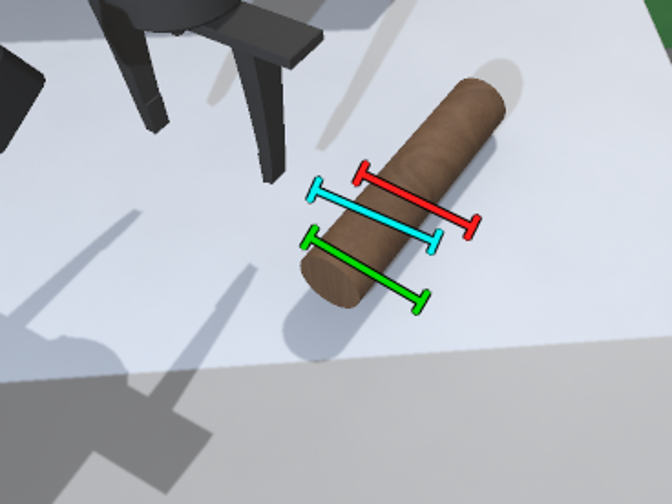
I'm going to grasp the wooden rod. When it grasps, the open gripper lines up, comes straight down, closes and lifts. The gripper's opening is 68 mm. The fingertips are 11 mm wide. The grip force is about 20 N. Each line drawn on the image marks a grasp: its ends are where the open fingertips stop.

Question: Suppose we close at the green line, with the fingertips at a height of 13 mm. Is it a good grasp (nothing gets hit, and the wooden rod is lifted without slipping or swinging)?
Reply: Yes
